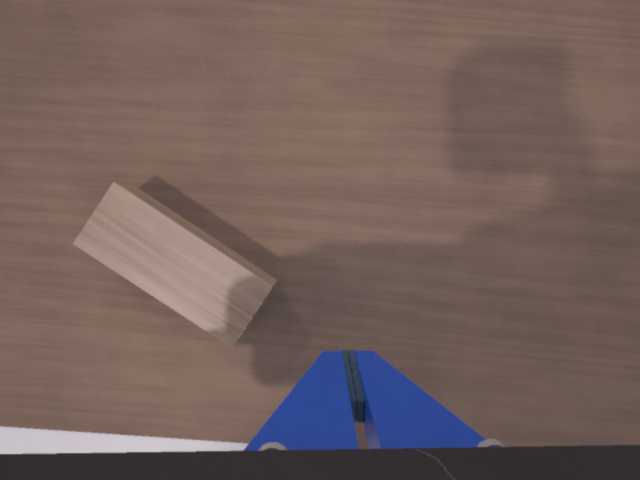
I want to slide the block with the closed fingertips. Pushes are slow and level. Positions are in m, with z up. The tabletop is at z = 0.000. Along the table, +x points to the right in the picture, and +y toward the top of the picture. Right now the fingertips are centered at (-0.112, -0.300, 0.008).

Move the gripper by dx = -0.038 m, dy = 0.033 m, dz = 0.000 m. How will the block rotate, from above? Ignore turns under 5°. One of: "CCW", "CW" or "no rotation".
CCW
